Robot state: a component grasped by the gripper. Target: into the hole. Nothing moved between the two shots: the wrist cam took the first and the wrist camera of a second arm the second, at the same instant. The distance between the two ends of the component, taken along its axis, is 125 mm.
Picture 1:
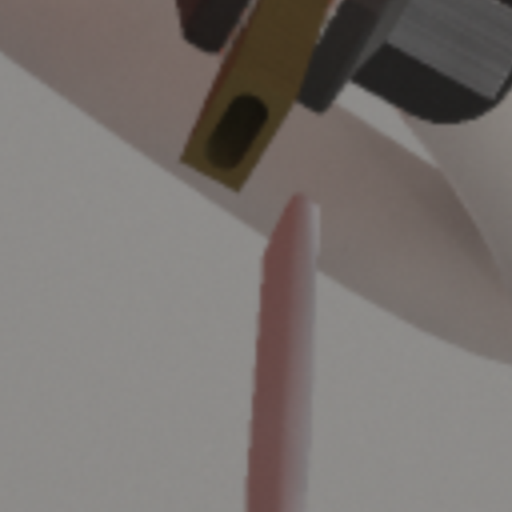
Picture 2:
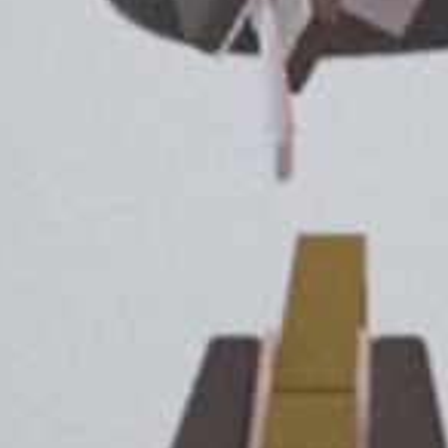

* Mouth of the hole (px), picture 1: [235, 132]
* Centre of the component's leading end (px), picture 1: [291, 214]
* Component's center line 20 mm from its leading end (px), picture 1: [285, 320]
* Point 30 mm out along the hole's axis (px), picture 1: [186, 258]
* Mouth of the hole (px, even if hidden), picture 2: [332, 289]
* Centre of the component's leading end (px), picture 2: [283, 161]
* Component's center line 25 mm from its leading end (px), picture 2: [275, 98]
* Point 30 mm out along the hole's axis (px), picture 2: [343, 193]
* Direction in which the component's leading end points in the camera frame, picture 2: [0.14, 0.29, -0.95]
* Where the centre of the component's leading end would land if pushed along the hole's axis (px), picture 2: [267, 233]
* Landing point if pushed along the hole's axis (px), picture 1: [321, 117]
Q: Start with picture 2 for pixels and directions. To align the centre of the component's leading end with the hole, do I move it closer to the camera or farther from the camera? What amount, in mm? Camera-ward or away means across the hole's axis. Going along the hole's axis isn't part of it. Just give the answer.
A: 6.7 mm farther
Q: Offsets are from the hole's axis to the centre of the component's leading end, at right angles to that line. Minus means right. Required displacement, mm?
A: -9.9 mm
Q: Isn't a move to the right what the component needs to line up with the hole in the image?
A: Yes
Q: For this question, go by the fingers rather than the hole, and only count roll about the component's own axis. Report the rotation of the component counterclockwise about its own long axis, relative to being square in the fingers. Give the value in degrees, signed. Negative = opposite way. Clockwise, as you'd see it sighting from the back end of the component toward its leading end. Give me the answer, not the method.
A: -26.1
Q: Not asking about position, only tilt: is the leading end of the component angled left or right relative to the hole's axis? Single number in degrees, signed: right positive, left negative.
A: 8.3
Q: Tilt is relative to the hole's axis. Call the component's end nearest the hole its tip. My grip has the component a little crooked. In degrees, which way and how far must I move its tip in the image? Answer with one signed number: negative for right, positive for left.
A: 8.3°
